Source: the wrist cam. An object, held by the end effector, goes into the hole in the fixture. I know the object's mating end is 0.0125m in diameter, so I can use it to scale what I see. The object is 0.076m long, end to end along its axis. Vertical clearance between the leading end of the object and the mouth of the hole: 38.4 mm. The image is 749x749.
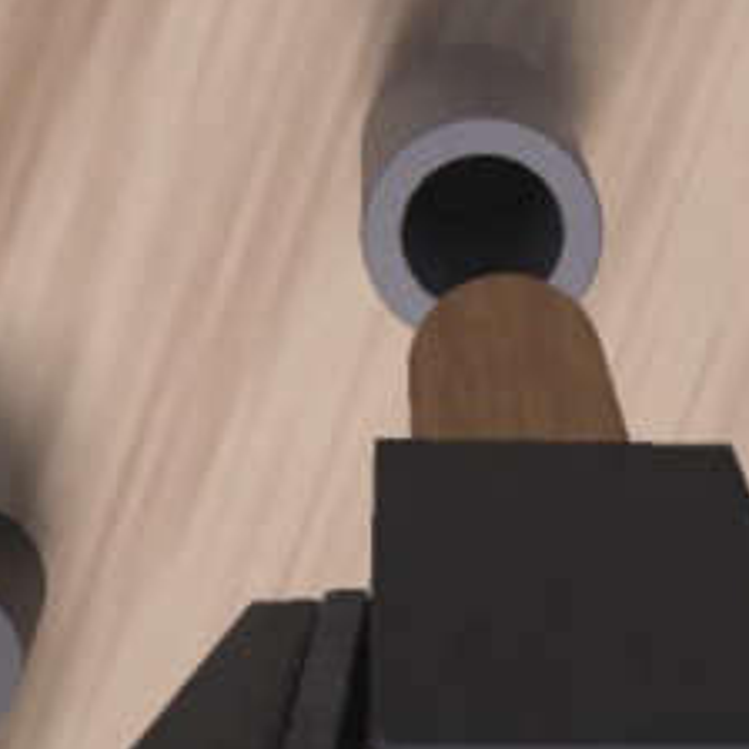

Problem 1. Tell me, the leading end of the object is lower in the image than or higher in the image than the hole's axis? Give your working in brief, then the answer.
Tip at [505, 366], hole at [482, 234]
Gap along the axis ≈ 38.4 mm
Pushed straight in, it lands at [481, 225]
Its miss has a component of 8.9 px up in the image
Scale that way ≈ 12.59 px/mm
Offset = 8.9 / 12.59 = 0.7 mm
Answer: higher
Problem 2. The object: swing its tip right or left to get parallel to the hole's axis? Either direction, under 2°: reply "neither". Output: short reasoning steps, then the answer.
Tip at [505, 366]
50 mm back along its center line: [557, 672]
If it were straight, that would be at [557, 672]
The difference has a component of 0.0 px right
At about 21.6 px/mm, that's 0.0 / 21.6 = 0.0 mm
Its rear end leans asin(0.0 / 50) = 0° that way
Answer: neither
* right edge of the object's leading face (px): [591, 363]
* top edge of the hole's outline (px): [481, 153]
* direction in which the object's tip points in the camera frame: [-0.10, -0.23, 0.97]
